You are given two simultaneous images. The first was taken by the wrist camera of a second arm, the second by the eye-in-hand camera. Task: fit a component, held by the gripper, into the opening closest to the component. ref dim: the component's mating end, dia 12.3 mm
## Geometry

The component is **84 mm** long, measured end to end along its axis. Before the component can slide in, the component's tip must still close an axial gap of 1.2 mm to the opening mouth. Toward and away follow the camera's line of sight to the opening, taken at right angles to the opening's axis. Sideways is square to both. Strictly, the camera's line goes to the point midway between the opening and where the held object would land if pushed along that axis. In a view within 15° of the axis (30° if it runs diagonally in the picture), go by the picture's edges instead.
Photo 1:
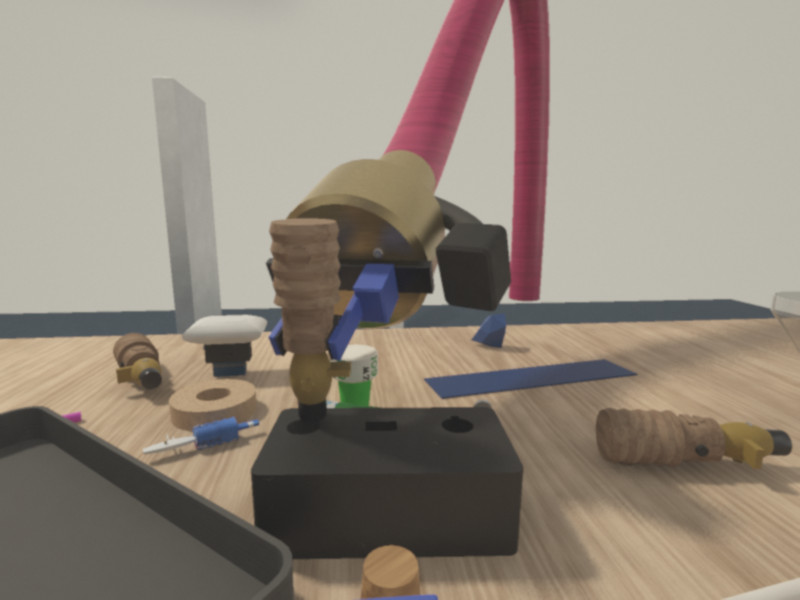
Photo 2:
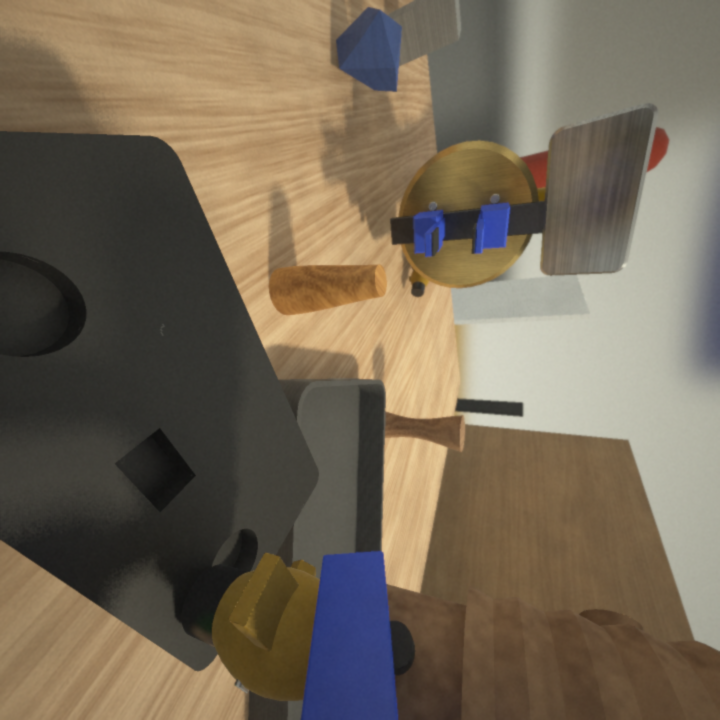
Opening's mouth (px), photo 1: x=303, y=426
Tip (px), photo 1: x=312, y=414
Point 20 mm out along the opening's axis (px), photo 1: x=301, y=381
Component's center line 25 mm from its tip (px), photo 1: x=310, y=361
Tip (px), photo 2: x=207, y=597
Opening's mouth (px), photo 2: x=235, y=561
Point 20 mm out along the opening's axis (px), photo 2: x=304, y=590
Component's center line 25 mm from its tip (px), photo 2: x=308, y=635
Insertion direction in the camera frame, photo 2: [-0.90, -0.02, 0.44]
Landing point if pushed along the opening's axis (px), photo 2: x=203, y=595
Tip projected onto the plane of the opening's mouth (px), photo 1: x=312, y=417
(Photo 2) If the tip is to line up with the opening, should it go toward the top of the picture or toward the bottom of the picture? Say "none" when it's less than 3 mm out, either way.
Up
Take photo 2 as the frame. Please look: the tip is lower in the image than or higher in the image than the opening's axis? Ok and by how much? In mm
7.8 mm lower
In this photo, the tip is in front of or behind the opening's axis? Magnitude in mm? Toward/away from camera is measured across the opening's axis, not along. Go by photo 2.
4.1 mm in front
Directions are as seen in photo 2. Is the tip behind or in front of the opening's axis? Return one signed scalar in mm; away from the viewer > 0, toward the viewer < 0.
-4.1
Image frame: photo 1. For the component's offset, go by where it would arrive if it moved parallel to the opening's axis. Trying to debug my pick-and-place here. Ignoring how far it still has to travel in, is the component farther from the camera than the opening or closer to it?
Farther
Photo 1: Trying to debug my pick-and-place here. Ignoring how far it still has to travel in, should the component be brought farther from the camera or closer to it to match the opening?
Closer
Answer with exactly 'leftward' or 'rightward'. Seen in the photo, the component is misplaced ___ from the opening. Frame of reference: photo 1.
rightward
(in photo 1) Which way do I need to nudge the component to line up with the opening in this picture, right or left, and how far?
Left, 4.0 mm
